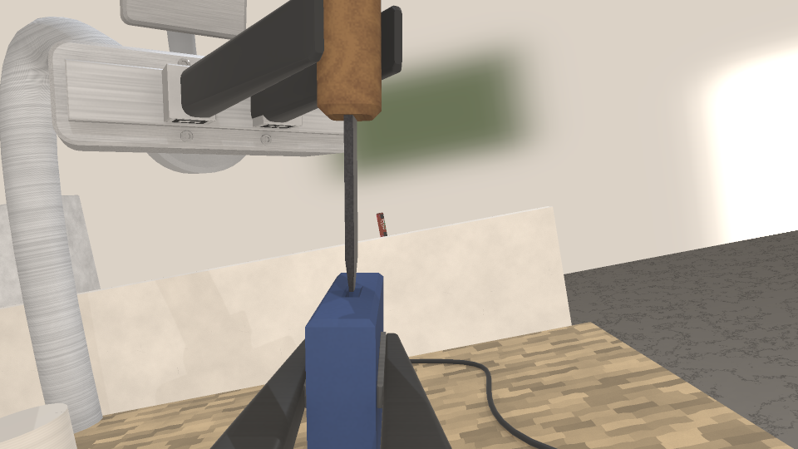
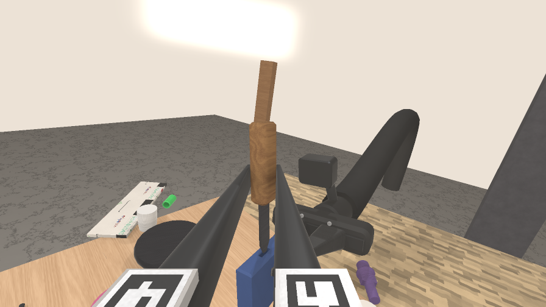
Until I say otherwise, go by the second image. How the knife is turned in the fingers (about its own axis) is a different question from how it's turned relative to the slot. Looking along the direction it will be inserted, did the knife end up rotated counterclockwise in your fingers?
No
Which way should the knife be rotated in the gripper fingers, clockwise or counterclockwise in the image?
Counterclockwise
